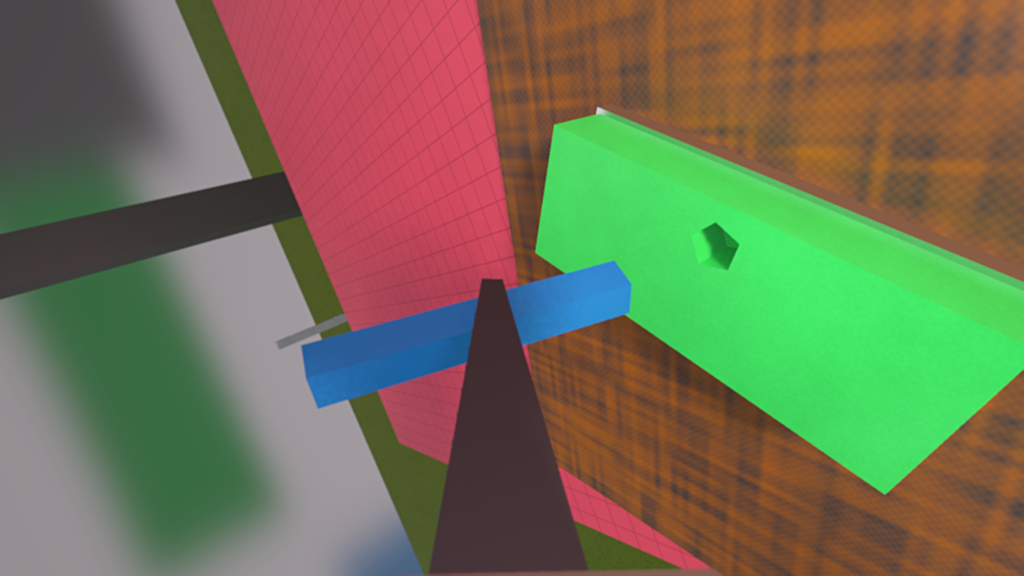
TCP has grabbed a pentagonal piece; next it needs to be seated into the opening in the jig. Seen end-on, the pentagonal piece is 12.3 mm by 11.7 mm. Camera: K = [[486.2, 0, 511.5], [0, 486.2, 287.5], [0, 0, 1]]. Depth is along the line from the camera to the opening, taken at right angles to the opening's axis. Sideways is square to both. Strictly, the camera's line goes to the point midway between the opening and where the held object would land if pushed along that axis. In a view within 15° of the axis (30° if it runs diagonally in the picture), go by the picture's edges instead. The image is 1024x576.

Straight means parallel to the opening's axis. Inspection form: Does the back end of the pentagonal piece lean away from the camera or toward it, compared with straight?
The back end leans 16° away from the camera.

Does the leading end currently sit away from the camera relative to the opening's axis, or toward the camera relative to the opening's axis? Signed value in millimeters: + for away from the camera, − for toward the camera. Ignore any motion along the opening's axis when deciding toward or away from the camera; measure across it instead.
+7.2

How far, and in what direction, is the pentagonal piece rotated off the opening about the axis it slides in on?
10 degrees counterclockwise

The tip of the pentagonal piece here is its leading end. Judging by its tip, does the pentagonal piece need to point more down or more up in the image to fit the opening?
up

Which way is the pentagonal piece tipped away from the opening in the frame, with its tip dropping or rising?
dropping
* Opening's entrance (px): (714, 247)
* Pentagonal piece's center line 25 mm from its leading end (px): (517, 316)
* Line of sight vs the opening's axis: 34°
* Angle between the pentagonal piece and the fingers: 70°
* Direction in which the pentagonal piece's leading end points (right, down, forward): [0.93, -0.25, 0.28]
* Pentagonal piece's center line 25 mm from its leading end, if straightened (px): (540, 331)
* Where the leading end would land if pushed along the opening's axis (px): (685, 248)
